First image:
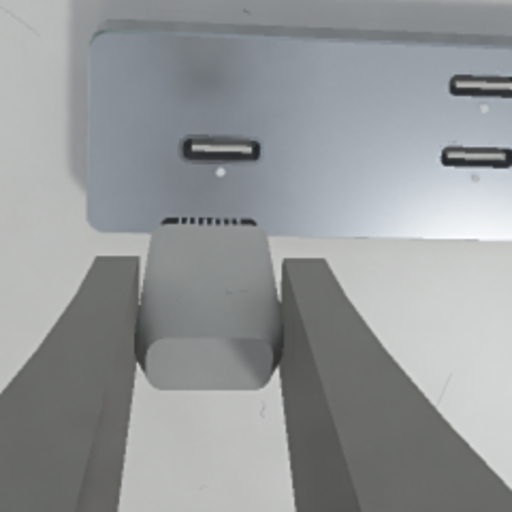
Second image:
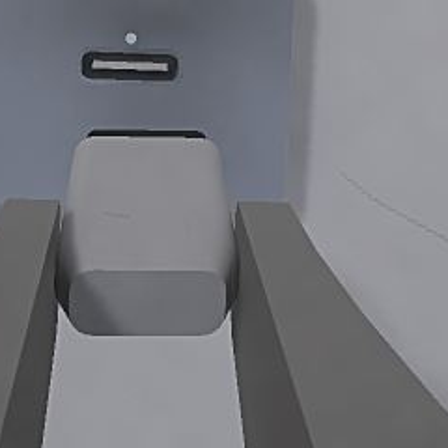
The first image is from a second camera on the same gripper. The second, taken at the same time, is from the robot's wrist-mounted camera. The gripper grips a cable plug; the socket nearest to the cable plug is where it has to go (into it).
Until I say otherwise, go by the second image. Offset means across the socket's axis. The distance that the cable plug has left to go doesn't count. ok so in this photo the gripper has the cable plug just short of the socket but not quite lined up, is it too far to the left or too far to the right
too far to the right

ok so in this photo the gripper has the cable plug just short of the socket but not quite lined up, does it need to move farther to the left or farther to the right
farther to the left

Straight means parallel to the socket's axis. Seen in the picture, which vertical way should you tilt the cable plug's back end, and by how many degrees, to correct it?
Up, 4.4°

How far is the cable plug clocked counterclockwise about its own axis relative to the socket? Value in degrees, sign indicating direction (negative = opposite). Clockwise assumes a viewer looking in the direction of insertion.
0.7

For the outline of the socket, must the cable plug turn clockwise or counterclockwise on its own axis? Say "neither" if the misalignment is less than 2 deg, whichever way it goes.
neither

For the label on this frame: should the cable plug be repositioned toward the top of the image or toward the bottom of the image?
Top

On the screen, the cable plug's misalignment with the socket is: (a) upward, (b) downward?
(b) downward
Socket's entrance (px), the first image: (221, 149)
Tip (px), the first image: (209, 229)
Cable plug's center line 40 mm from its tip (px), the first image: (209, 339)
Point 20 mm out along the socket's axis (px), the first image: (224, 184)
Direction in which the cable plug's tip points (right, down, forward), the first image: [-0.08, -0.17, 0.98]
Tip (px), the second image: (146, 144)
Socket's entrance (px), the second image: (129, 66)
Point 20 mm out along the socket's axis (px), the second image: (127, 91)
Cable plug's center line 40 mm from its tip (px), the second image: (147, 273)
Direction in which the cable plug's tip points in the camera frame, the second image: [-0.08, -0.17, 0.98]
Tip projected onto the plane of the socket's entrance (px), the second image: (148, 76)
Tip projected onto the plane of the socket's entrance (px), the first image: (206, 141)

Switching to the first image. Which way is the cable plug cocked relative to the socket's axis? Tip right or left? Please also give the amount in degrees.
Right, 0.3 deg

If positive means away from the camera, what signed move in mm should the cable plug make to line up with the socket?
+2.2 mm

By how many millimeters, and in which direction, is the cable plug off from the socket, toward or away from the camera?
2.2 mm toward the camera

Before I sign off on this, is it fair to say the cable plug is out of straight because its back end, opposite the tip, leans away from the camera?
No

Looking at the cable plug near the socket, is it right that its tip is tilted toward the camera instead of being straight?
No
